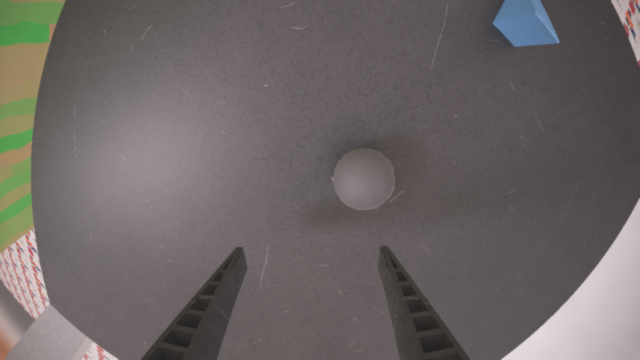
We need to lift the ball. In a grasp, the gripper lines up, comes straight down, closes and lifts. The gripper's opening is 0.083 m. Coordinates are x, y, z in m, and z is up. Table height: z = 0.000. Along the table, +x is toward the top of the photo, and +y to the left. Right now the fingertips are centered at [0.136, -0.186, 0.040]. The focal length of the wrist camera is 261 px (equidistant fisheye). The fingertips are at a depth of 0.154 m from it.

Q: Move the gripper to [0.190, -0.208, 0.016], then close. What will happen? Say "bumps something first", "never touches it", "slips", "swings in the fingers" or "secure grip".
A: secure grip

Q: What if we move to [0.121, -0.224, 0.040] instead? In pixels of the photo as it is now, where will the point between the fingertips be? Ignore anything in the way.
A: [369, 277]

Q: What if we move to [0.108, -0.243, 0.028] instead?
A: [391, 277]
